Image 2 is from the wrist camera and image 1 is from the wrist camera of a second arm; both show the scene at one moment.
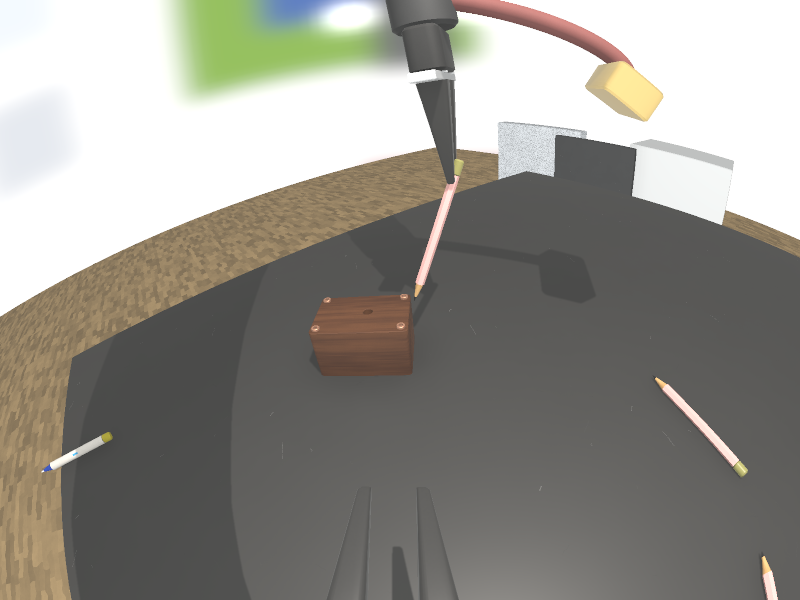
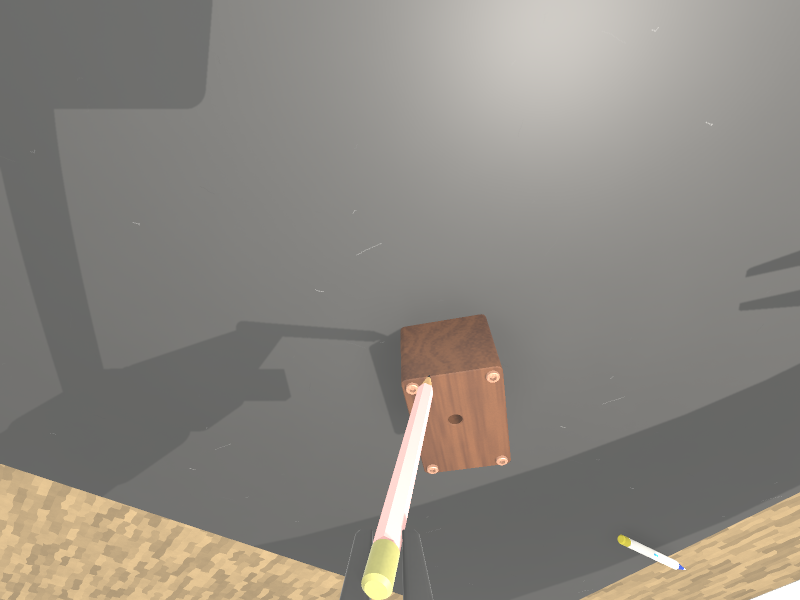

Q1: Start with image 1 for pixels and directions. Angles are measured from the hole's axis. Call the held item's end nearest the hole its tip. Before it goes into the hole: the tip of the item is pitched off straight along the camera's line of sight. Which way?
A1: Toward the lens
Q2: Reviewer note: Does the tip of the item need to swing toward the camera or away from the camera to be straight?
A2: The tip needs to swing 3° away from the camera.
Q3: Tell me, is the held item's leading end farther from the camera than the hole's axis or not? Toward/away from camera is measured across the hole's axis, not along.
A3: yes
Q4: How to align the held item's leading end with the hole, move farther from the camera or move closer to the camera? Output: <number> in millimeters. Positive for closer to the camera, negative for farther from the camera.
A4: +2.3
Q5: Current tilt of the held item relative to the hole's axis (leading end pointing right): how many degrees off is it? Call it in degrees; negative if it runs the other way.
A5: -21
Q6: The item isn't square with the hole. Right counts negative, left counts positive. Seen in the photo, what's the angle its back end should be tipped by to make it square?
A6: 21°
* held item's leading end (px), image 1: (414, 300)
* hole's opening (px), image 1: (367, 311)
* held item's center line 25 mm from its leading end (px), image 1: (422, 273)
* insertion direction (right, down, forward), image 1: [0.10, 0.84, 0.54]
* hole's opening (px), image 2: (455, 420)
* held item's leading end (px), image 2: (429, 375)
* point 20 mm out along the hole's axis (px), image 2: (460, 450)
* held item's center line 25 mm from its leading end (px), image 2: (423, 398)
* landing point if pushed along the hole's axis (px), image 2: (428, 371)
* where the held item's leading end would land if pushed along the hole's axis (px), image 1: (414, 303)
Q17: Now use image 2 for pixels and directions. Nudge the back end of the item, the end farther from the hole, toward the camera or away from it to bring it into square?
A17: Away from it
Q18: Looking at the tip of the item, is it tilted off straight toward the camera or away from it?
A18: Away
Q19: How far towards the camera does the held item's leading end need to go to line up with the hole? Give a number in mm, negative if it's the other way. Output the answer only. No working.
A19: -38.0
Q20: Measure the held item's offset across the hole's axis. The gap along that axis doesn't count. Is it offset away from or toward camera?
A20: Toward
